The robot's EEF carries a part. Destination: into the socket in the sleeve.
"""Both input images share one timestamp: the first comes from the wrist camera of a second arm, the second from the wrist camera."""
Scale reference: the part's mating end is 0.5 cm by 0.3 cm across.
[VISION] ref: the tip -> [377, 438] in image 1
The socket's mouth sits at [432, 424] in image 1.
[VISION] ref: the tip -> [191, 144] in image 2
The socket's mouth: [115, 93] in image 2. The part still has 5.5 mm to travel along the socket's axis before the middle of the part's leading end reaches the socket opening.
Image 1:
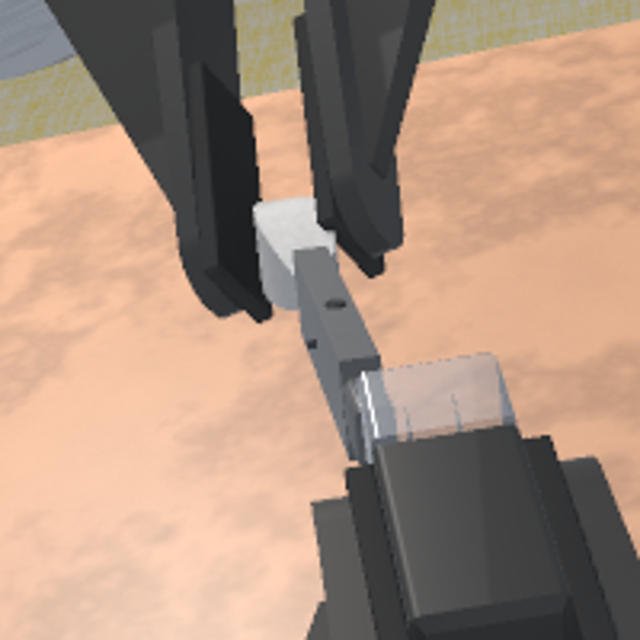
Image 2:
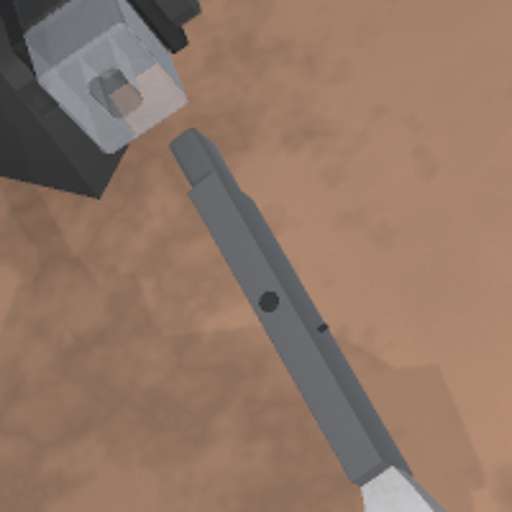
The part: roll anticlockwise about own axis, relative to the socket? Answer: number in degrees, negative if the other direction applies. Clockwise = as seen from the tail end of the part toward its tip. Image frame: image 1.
3
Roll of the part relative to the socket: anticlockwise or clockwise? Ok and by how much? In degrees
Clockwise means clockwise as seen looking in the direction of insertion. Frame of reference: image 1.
3° anticlockwise
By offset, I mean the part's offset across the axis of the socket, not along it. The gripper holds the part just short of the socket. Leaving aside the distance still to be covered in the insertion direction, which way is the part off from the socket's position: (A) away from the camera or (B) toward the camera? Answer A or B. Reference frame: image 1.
A
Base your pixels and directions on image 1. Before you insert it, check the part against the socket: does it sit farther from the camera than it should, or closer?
Farther
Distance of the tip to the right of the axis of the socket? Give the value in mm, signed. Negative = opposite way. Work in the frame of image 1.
-4.0
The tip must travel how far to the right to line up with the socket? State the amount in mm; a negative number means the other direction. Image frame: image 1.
4.0
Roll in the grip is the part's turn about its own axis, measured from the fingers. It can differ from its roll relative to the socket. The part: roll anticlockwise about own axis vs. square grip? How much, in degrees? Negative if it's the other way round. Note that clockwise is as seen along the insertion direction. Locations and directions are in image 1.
22
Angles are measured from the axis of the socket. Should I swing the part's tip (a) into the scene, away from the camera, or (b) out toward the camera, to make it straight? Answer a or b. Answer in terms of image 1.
a
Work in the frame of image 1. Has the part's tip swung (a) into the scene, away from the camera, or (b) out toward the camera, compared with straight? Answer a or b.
b
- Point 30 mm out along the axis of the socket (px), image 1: [371, 189]
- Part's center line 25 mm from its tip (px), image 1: [331, 331]
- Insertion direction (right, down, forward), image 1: [0.10, 0.60, -0.79]
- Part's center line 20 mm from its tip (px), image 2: [291, 319]
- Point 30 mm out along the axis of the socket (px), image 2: [196, 323]
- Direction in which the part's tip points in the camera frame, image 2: [-0.46, -0.83, 0.32]
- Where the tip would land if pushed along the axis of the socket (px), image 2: [177, 107]
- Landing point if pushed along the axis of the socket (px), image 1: [388, 487]
